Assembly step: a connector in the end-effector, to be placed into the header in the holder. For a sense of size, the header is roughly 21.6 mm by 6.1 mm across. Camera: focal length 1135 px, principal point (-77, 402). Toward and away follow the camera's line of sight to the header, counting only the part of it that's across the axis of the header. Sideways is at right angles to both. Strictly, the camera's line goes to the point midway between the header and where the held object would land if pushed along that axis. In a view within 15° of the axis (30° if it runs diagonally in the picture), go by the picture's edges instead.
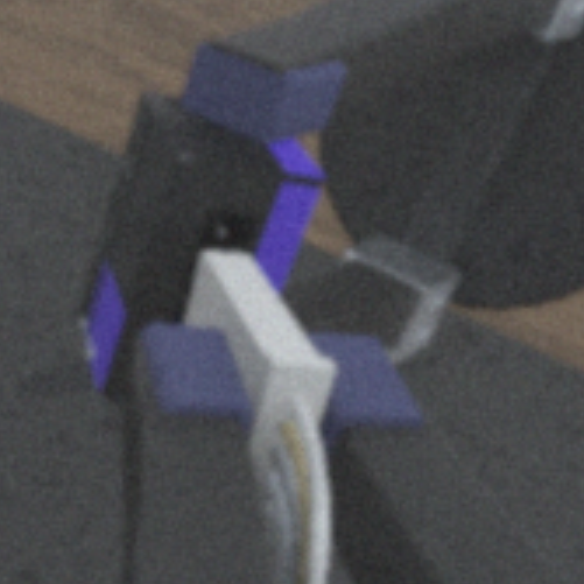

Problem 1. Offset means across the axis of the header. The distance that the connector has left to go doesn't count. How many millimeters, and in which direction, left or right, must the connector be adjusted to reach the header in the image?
2 mm, right

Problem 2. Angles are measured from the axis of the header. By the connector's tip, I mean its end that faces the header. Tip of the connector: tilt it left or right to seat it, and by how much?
Right by 2°

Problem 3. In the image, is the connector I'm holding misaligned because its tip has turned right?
No

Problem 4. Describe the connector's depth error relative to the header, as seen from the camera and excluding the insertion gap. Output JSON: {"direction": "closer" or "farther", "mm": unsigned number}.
{"direction": "farther", "mm": 2}

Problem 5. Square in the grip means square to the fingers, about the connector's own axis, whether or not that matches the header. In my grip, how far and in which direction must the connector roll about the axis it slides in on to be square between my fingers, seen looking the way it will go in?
2° counterclockwise

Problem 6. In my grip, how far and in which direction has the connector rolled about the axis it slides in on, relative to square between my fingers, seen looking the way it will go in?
2° clockwise

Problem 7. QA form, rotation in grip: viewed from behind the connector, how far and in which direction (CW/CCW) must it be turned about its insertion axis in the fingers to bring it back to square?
2° CCW

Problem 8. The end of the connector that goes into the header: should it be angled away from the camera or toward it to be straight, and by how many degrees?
Toward the camera, 3°

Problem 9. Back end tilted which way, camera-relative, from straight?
Toward the camera.

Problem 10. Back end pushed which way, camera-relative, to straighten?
Away from the camera.

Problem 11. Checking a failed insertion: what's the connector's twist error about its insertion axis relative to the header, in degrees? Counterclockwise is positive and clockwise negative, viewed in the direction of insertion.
4°

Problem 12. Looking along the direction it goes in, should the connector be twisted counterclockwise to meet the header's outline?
No.
